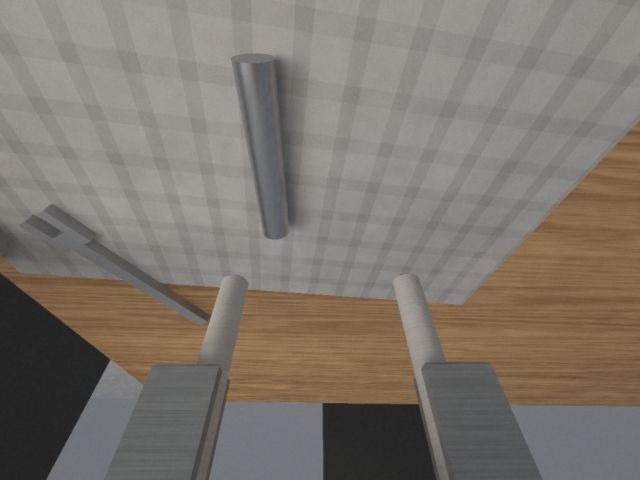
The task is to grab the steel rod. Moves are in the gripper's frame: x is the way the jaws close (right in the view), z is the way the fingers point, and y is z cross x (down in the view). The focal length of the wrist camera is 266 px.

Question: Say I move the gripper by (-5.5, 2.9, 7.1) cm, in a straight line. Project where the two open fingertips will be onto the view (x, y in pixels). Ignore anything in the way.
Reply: (197, 221) and (286, 221)

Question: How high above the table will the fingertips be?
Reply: 4.9 cm

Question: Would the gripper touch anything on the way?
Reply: No.

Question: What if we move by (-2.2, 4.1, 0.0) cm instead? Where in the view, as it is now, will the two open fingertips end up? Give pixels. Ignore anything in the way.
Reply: (222, 324) and (337, 323)

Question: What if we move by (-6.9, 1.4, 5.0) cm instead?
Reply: (154, 226) and (257, 225)

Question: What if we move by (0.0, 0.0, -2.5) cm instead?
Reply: (236, 335) and (405, 334)

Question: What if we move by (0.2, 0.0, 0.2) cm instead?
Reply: (255, 276) and (397, 275)

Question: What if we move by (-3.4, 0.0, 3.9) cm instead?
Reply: (198, 220) and (313, 219)

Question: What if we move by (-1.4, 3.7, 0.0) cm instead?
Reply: (237, 321) and (353, 320)

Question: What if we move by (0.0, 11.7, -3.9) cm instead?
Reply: (273, 438) and (370, 437)

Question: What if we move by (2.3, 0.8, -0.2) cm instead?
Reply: (303, 292) and (441, 291)
